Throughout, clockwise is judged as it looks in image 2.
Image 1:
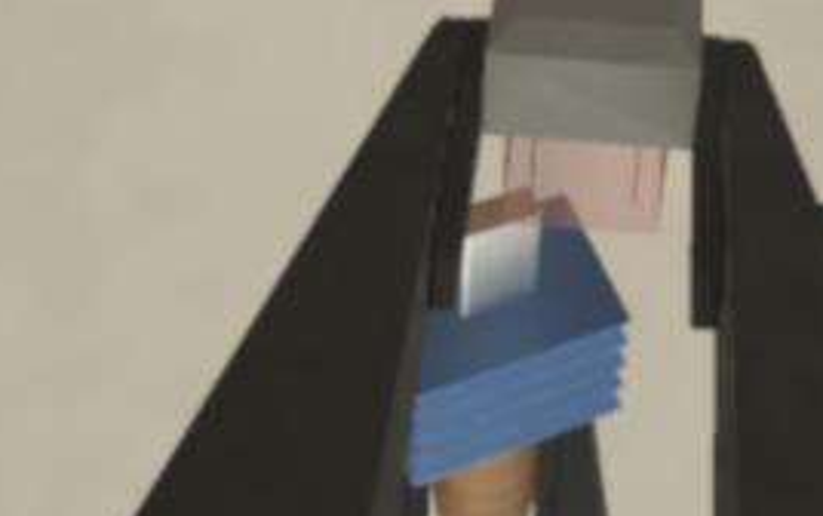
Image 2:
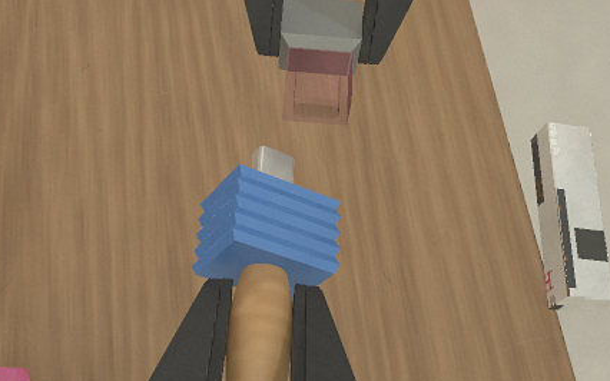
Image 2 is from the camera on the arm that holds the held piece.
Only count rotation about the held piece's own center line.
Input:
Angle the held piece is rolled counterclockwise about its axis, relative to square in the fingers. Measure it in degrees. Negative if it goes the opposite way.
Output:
-27.0

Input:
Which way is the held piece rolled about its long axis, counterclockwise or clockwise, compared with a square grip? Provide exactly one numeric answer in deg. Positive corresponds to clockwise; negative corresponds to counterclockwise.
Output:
27.0
